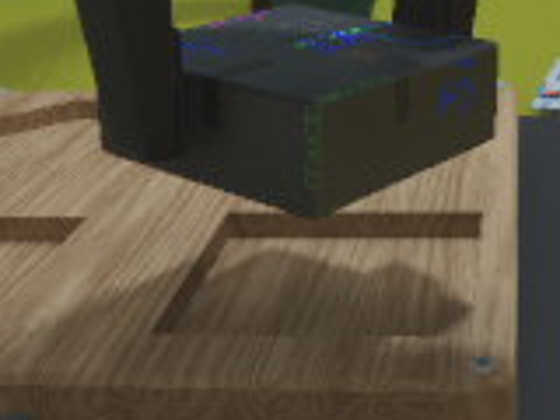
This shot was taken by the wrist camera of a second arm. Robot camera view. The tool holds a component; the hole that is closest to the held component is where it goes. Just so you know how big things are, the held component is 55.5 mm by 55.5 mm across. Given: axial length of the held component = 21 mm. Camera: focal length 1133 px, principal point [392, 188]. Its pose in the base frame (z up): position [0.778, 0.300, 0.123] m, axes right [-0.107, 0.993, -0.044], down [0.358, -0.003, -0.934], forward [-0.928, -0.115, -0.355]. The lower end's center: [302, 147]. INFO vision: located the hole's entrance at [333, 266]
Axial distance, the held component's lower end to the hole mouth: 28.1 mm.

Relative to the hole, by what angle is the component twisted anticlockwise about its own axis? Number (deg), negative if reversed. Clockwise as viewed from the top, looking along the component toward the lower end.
-32

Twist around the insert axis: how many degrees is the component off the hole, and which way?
32°, clockwise

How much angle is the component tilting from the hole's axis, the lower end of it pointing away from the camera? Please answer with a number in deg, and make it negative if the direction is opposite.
1

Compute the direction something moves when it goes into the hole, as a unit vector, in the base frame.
[0.00, 0.00, -1.00]

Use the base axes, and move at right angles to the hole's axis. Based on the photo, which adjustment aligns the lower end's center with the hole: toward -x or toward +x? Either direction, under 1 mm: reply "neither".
-x

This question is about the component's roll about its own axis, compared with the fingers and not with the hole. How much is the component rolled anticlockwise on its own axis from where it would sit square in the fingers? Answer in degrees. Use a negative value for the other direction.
12

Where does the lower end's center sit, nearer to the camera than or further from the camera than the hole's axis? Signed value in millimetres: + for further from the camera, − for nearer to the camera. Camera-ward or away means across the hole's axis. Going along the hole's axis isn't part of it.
-3.5

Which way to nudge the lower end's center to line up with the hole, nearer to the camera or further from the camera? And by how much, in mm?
3.5 mm further

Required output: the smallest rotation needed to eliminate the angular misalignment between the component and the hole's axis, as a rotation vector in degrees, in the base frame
[3, 0, 0]

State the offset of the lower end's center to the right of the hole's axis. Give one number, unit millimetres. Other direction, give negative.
-4.6

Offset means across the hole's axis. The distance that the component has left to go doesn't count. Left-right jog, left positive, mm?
-4.6 mm

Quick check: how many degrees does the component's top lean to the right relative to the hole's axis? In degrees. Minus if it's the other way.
3

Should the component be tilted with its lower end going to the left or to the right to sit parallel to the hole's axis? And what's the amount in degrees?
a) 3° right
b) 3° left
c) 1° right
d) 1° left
a

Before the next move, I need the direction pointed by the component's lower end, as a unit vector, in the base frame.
[0.00, -0.05, -1.00]
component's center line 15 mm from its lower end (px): [300, 75]
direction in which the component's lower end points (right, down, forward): [-0.01, 0.93, 0.36]
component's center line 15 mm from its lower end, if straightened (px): [296, 74]
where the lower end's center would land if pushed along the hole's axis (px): [312, 275]
